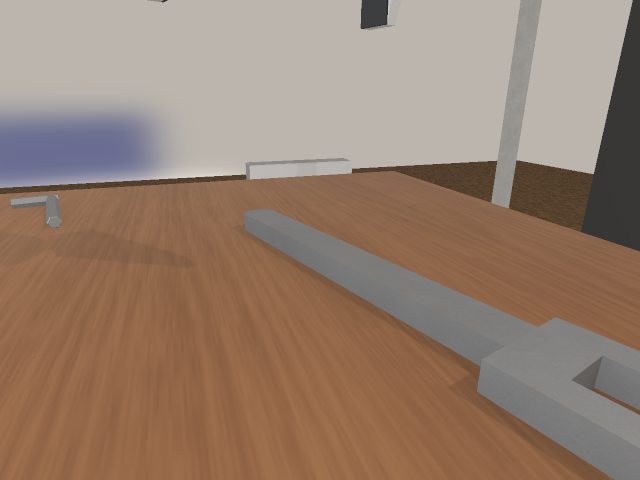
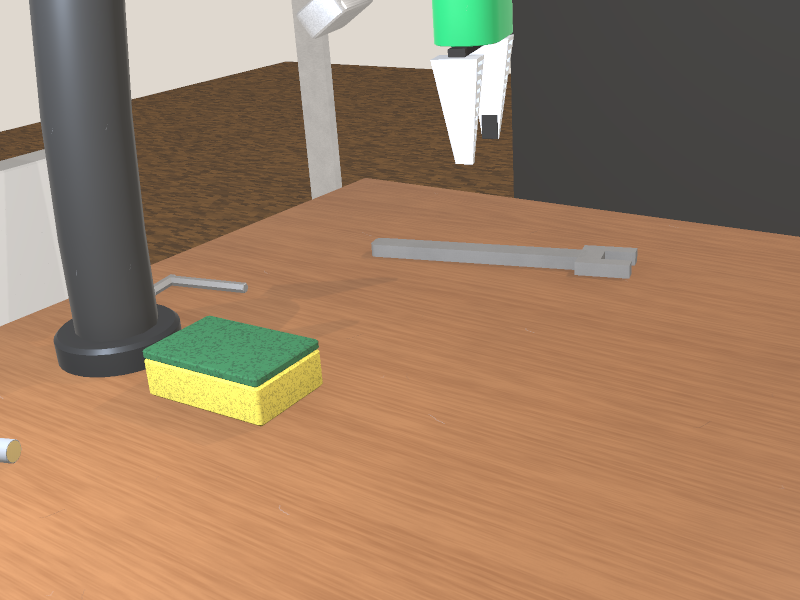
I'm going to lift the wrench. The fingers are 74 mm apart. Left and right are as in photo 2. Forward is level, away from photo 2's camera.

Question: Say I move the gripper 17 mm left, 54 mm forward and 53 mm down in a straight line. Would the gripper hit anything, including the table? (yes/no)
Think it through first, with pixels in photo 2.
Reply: Path of the gripper's tip: [478, 150] to [456, 196]
Height above the table: 107 mm to 54 mm
Nothing is in the way.
Answer: no
